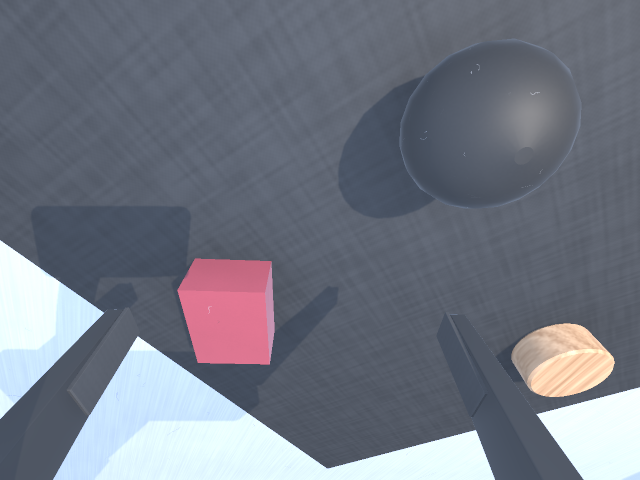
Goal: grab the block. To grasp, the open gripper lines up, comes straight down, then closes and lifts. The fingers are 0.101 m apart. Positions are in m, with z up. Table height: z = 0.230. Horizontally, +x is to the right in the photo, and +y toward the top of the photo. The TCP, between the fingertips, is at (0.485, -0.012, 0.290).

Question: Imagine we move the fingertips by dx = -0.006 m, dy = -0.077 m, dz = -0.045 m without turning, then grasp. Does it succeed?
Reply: No.

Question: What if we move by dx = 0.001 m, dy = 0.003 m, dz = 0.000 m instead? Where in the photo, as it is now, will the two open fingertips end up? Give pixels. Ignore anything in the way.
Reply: (135, 312) and (446, 317)

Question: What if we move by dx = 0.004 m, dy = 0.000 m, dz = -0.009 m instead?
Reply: (158, 300) and (442, 305)

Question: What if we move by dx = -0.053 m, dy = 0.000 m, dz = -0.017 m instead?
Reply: (16, 285) and (287, 290)
